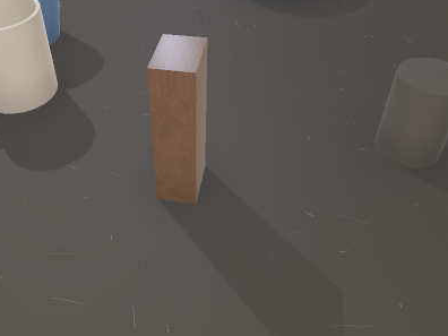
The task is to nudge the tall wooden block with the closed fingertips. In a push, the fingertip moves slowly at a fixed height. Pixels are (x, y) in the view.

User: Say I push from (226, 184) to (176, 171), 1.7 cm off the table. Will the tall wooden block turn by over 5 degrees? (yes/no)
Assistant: yes
